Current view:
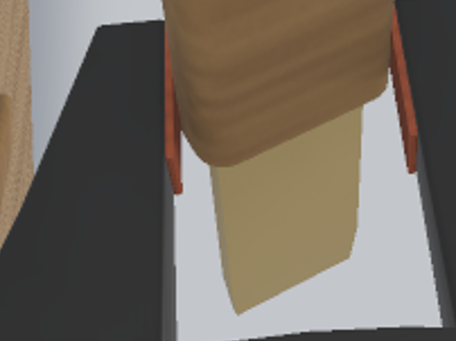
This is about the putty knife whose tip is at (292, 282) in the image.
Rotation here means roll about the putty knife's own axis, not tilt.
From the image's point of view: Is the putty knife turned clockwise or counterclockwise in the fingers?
Counterclockwise

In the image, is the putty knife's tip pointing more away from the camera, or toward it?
Away
